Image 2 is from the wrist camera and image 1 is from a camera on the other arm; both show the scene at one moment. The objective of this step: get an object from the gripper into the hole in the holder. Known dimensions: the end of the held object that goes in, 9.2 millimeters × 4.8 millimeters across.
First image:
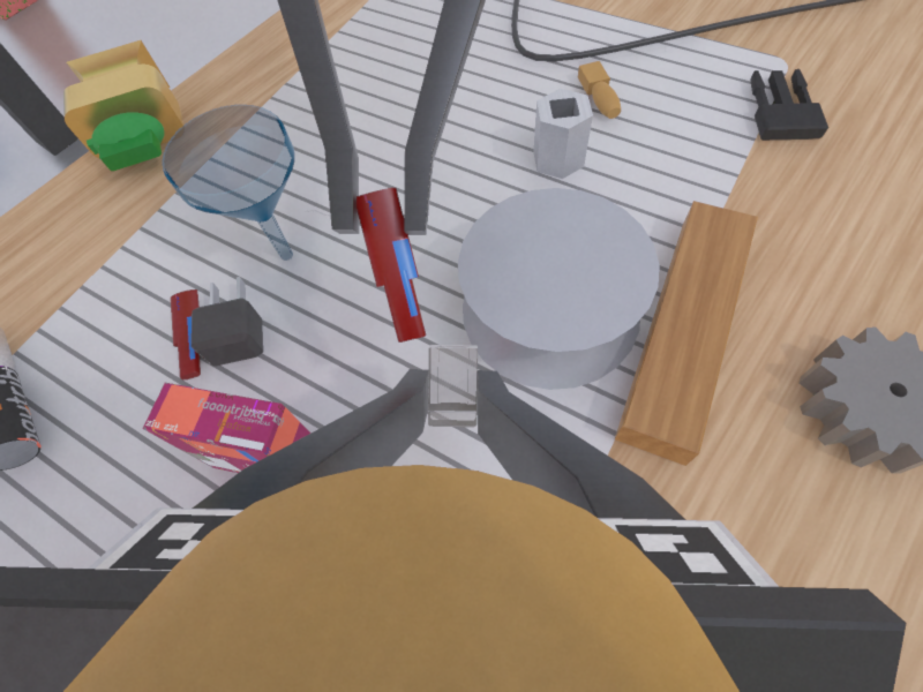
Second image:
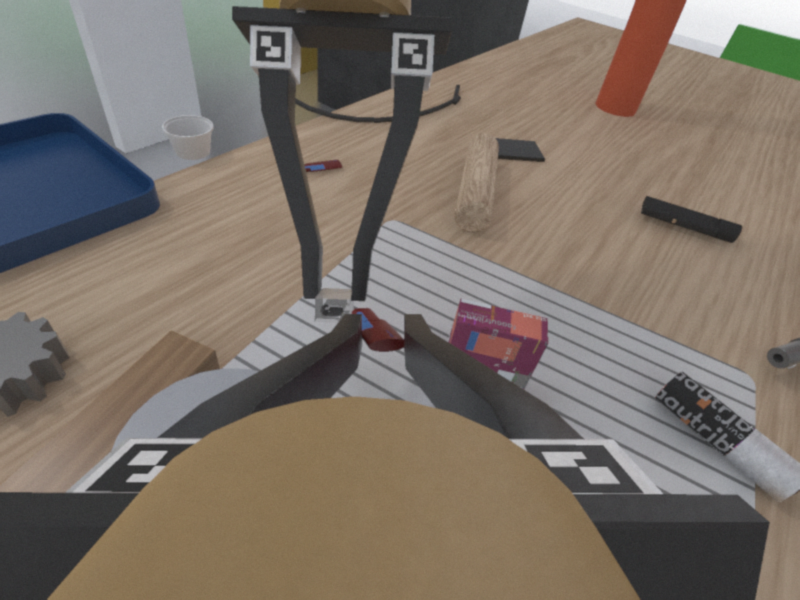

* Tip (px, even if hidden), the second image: [361, 313]
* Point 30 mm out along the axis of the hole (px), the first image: [455, 250]
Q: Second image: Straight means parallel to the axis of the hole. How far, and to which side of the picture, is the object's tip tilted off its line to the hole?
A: 15° to the left
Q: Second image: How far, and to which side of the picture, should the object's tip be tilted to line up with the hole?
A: 15° to the right
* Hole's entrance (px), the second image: [332, 310]
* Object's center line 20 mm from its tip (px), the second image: [371, 325]
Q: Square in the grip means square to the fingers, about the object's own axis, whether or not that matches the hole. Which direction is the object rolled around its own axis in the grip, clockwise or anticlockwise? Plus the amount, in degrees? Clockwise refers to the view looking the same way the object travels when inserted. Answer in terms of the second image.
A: 0 degrees
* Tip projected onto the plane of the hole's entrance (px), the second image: [362, 312]
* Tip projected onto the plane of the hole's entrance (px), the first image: [412, 345]
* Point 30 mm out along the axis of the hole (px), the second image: [321, 329]
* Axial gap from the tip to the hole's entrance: 2.0 mm
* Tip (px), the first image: [412, 339]
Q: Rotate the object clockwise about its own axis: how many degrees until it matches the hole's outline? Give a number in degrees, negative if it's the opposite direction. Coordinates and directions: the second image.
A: 3
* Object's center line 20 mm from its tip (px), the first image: [396, 277]
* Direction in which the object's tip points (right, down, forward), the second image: [-0.25, -0.20, 0.95]
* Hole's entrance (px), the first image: [453, 346]
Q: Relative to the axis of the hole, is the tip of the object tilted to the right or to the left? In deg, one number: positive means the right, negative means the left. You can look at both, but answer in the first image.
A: 15
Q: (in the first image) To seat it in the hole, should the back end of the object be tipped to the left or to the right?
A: right
